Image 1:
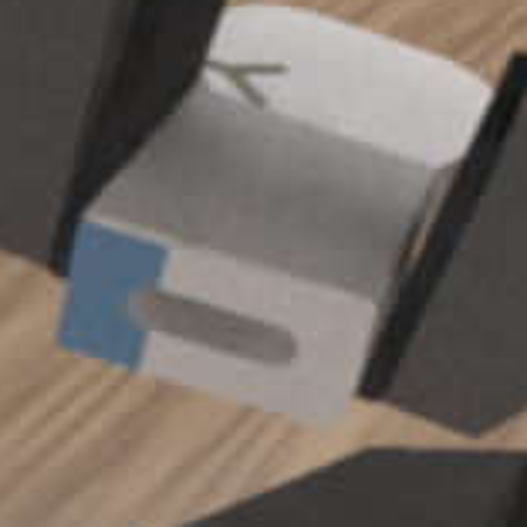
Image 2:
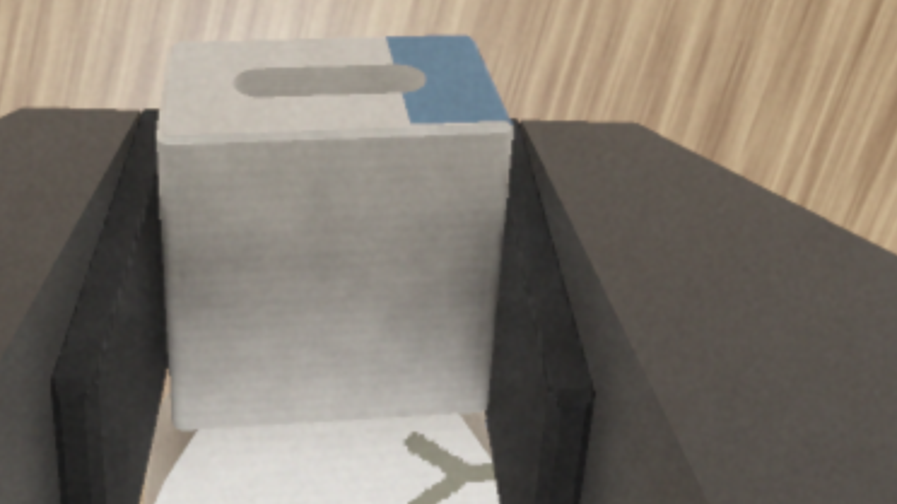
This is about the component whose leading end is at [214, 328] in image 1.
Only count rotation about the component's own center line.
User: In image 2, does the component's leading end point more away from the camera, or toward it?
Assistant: Toward

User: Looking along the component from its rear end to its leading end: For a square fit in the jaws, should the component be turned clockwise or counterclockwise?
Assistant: Counterclockwise

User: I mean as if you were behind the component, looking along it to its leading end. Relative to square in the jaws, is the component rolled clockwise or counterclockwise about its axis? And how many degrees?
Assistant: Clockwise, 5°

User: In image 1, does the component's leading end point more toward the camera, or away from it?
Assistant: Toward

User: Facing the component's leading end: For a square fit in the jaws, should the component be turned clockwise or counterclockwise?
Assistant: Clockwise
